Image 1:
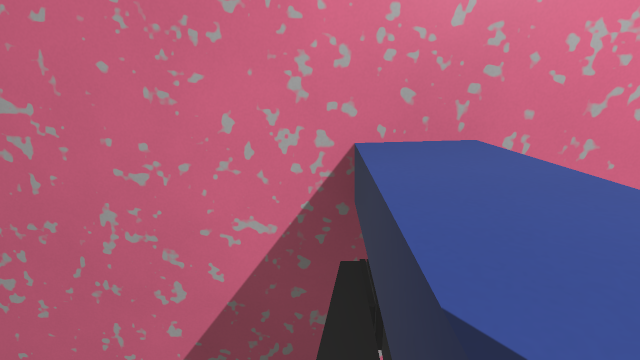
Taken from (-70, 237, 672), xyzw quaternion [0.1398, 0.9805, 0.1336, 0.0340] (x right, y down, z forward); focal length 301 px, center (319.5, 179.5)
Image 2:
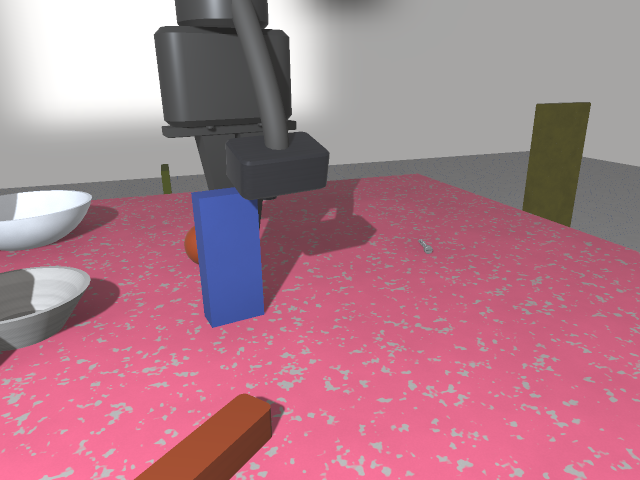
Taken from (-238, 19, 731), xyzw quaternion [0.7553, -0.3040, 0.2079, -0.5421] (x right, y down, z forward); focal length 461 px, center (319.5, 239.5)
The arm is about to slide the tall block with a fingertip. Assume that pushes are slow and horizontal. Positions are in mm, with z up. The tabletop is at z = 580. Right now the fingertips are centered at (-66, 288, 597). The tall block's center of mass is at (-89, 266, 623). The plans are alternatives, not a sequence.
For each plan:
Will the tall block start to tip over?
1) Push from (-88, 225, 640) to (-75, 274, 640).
Yes
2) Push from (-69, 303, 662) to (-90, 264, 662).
Yes
